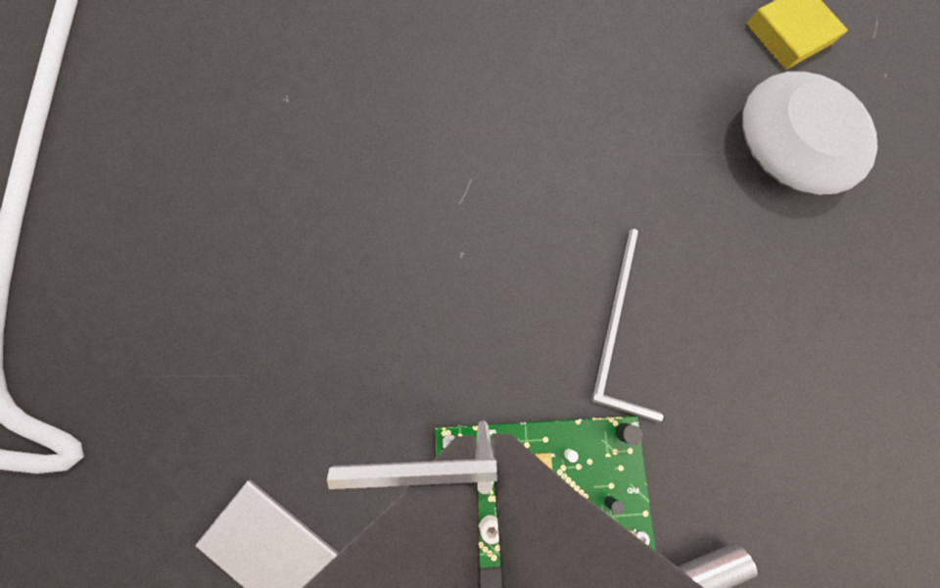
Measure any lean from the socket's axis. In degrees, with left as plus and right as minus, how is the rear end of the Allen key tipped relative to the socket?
+5°
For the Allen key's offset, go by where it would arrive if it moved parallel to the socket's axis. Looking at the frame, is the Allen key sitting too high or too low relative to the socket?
Too high
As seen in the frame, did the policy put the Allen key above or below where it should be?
Above
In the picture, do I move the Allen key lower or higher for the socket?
Move it lower in the picture.
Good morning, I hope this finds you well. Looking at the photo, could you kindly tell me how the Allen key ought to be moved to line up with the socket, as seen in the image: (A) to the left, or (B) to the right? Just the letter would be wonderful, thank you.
B
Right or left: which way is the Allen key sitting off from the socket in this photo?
left
